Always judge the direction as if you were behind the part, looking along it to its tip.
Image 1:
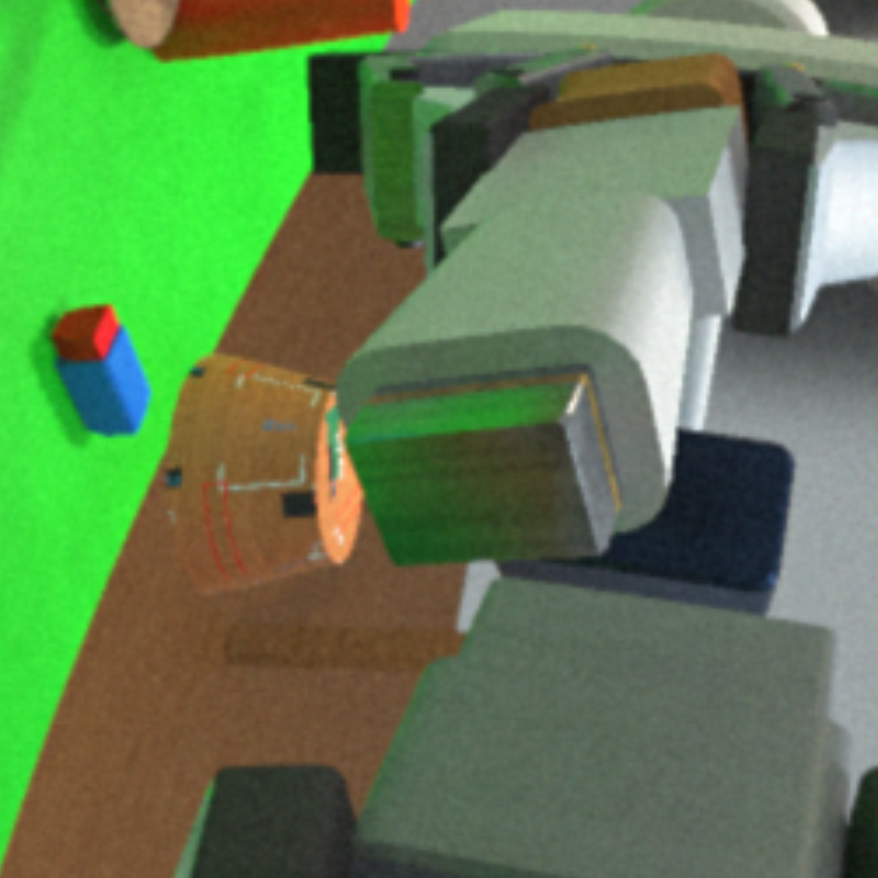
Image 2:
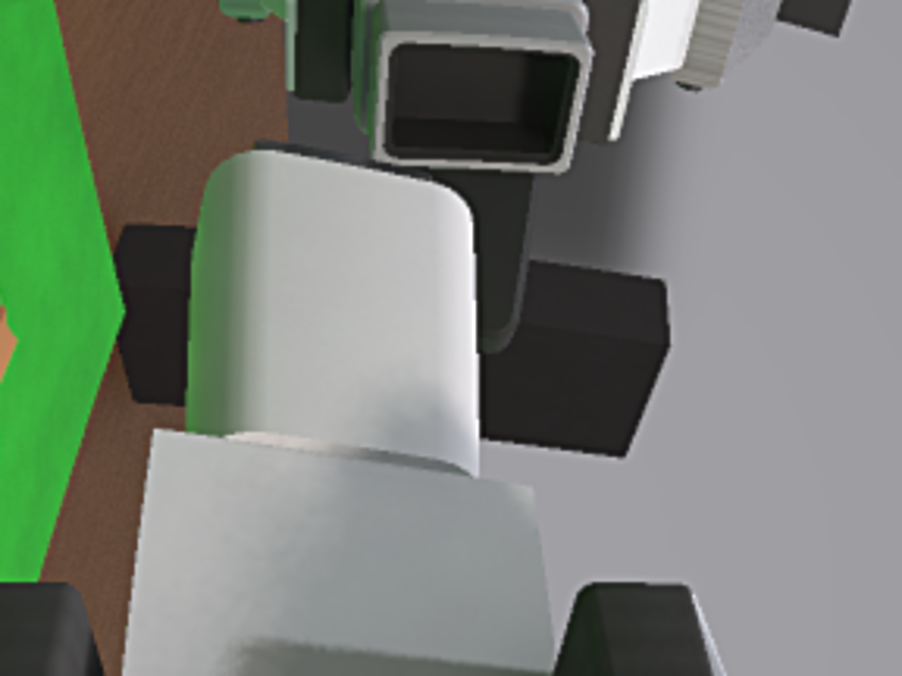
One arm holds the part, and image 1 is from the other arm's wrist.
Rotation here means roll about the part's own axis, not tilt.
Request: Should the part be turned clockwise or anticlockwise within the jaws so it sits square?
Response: anticlockwise
